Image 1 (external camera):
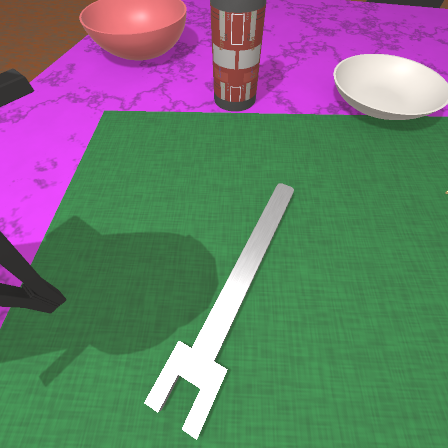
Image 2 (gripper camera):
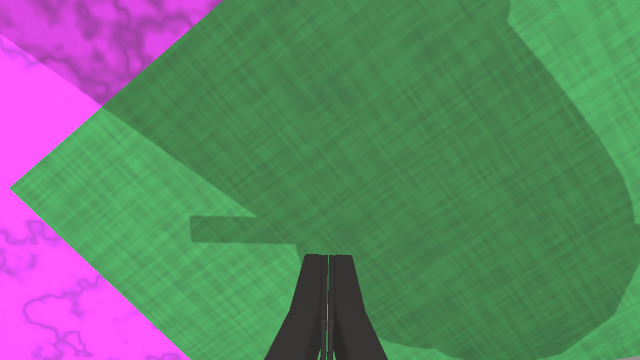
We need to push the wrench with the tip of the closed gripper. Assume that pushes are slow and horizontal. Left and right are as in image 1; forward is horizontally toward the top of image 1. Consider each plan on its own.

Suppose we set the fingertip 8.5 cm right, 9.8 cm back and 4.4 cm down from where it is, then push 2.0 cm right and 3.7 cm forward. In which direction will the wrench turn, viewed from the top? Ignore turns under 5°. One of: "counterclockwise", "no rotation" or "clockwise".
no rotation

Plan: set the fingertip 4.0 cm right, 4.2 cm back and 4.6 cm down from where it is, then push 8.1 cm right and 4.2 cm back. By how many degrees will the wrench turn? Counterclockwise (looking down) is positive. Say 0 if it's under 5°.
26

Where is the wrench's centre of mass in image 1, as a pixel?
(236, 286)

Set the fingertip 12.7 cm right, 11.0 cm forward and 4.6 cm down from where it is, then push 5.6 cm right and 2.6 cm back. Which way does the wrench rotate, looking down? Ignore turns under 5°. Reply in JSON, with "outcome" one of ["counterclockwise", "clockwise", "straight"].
{"outcome": "clockwise"}

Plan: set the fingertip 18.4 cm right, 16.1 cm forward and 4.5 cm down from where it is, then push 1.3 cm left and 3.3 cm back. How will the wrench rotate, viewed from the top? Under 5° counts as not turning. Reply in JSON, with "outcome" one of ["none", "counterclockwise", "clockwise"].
{"outcome": "none"}

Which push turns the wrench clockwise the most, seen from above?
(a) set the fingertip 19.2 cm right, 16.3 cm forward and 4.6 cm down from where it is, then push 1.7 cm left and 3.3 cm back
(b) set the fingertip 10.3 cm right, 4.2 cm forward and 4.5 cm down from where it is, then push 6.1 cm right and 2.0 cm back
(b)

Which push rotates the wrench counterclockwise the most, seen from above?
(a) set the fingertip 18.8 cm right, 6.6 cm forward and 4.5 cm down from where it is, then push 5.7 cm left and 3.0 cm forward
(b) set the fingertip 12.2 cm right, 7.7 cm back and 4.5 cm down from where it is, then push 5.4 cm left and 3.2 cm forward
(a)

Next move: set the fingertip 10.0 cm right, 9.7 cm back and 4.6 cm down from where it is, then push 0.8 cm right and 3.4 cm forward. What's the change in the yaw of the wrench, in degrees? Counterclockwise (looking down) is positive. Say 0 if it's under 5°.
0

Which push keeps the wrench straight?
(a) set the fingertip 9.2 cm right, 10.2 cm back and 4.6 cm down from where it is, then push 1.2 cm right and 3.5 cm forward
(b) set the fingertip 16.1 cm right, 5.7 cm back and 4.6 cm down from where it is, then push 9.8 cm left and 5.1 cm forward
(a)
